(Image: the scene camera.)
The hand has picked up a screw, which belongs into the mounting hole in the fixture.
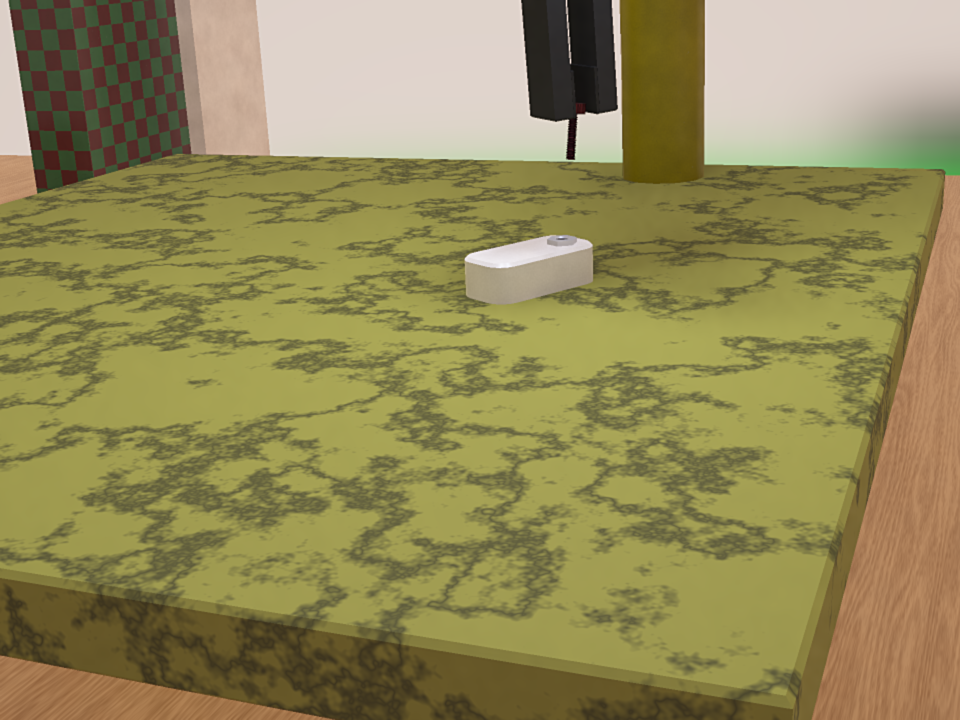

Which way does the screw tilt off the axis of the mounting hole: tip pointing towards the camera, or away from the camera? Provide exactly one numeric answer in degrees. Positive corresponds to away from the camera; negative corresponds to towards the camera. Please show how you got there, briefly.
If it were straight, the screw would be seen about 81° from end-on
It's seen about 84° from end-on
Its upper end leans 84 - 81 = 3° away from the camera, so its tip points towards the camera
So: -3

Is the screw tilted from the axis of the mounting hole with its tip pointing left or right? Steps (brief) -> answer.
Tip at (570, 159)
10 mm back along its center line: (571, 138)
If it were straight, that would be at (569, 139)
The difference has a component of 1.8 px right
At about 2.04 px/mm, that's 1.8 / 2.04 = 0.9 mm
Its upper end leans asin(0.9 / 10) = 5° that way, so its tip points left
So: left

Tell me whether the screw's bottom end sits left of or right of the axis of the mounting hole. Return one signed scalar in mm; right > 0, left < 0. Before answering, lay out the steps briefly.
Tip at (570, 159), mounting hole at (561, 238)
Gap along the axis ≈ 40.6 mm
Pushed straight in, it lands at (572, 240)
Its miss has a component of 10.3 px right
Scale that way ≈ 1.99 px/mm
Offset = 10.3 / 1.99 = 5.2 mm
So: +5.2
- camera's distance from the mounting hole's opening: 66.6 cm
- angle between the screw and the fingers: 9 degrees
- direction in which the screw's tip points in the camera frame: [-0.05, 0.97, 0.26]
